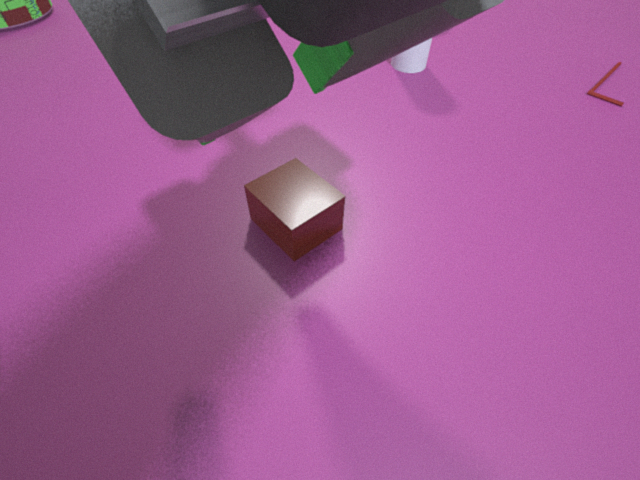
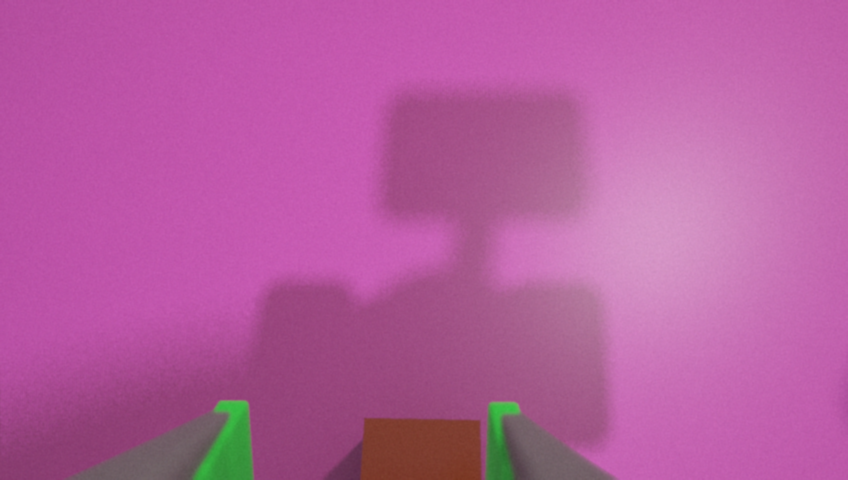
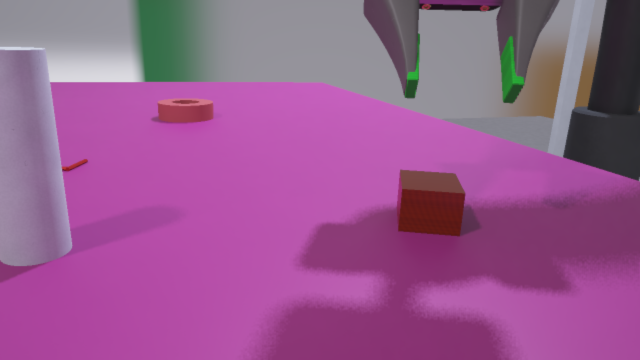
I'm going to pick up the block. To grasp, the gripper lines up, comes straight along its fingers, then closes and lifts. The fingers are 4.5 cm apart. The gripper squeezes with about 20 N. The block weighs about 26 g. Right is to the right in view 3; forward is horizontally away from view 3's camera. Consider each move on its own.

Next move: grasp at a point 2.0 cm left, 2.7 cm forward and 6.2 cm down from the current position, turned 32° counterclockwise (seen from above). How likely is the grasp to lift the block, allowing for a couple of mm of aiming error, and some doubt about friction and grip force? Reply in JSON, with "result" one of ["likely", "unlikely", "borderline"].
{"result": "unlikely"}

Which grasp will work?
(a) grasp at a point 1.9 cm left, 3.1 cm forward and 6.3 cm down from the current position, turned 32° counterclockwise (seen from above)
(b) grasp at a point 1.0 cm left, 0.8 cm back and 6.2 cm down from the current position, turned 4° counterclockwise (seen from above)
(b)

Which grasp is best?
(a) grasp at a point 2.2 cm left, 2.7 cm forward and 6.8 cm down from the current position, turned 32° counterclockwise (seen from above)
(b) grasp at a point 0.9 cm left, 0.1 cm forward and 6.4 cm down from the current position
(b)
